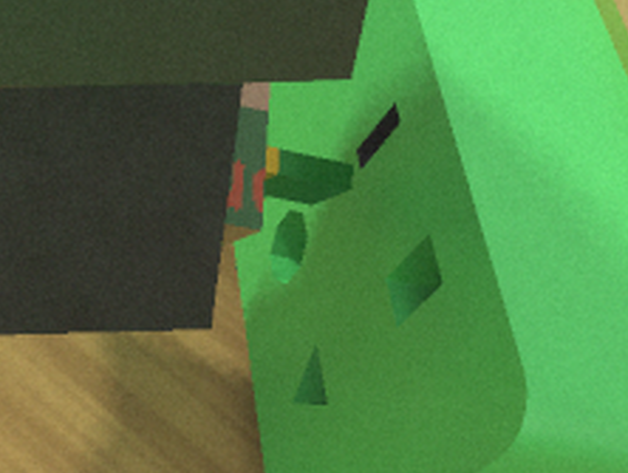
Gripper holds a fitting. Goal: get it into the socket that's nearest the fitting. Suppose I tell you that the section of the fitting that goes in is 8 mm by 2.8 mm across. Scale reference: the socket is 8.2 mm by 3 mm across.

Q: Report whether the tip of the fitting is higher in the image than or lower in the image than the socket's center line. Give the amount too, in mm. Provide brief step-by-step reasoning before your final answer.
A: Tip at (333, 185), socket at (377, 136)
Gap along the axis ≈ 3.7 mm
Pushed straight in, it lands at (362, 192)
Its miss has a component of 57.3 px down in the image
Scale that way ≈ 9.21 px/mm
Offset = 57.3 / 9.21 = 6.2 mm
=> 6.2 mm lower
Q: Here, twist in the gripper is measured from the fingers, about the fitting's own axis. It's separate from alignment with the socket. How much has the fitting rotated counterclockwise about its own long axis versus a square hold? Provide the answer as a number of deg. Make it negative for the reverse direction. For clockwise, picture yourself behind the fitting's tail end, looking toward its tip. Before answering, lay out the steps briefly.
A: Across its tip, its midline runs from (332, 197) to (333, 174)
Square in the fingers, that would run from (336, 194) to (330, 176)
So it's rolled about 28° clockwise
=> -28
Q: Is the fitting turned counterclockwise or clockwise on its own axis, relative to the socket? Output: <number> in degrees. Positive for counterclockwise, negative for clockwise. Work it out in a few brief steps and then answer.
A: Across its tip, its midline runs from (332, 197) to (333, 174)
Matched to the socket, that would run from (335, 195) to (331, 176)
So it's rolled about 25° clockwise
=> -25
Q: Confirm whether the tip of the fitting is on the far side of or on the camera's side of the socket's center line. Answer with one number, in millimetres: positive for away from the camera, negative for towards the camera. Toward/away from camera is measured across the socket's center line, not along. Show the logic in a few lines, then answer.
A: Tip at (333, 185), socket at (377, 136)
Gap along the axis ≈ 3.7 mm
Pushed straight in, it lands at (362, 192)
Its miss has a component of 0.9 px away from the camera
Scale that way ≈ 4.6 px/mm
Offset = 0.9 / 4.6 = 0.2 mm
=> 0.2
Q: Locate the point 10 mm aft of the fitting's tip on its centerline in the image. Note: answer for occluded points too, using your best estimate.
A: (251, 169)
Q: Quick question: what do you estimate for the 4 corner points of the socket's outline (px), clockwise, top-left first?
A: (395, 102), (400, 122), (360, 170), (356, 150)
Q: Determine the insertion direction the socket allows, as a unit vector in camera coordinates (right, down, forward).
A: [0.94, 0.18, 0.30]
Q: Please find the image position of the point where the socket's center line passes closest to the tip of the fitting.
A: (348, 129)
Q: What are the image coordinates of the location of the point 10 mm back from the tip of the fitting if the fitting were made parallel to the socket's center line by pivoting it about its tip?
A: (250, 167)
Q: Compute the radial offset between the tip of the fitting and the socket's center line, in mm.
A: 6.2
